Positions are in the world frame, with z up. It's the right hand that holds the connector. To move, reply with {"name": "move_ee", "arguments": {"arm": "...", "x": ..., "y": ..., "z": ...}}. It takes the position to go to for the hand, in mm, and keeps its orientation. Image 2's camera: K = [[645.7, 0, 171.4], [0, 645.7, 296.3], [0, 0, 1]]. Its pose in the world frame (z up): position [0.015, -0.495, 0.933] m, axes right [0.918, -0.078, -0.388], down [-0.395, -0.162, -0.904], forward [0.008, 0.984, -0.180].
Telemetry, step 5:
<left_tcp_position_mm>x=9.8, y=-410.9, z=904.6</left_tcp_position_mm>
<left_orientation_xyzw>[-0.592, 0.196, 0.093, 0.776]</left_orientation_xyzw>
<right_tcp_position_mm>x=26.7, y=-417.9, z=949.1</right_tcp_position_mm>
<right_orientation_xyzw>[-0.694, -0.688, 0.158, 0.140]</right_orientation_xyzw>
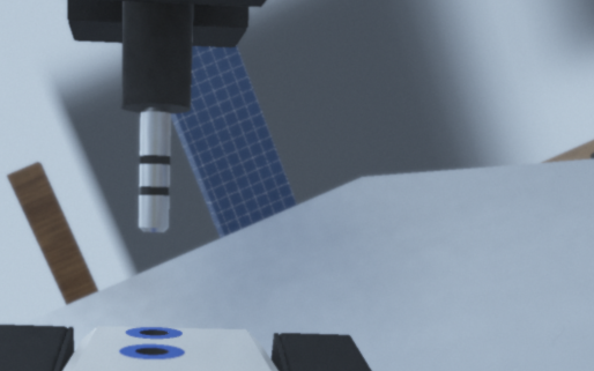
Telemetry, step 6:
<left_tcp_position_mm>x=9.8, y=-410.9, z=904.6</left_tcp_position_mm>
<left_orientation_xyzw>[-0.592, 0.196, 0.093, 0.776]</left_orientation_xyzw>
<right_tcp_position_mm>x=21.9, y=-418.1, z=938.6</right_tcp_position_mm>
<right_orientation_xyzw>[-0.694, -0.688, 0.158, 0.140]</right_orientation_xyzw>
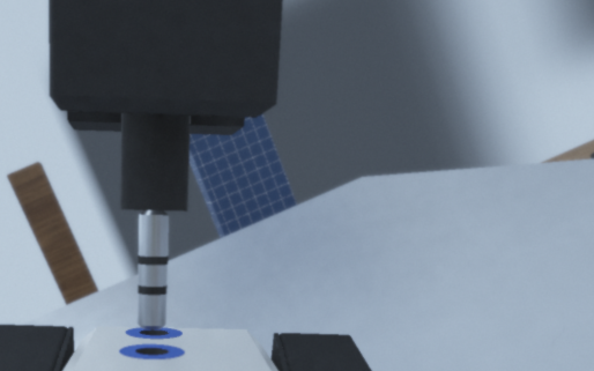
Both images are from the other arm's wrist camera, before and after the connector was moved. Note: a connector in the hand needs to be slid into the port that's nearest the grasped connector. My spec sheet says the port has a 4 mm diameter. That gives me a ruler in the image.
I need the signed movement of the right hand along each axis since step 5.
x=-4.8, y=-0.2, z=-10.5
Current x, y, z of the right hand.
x=21.9, y=-418.1, z=938.6
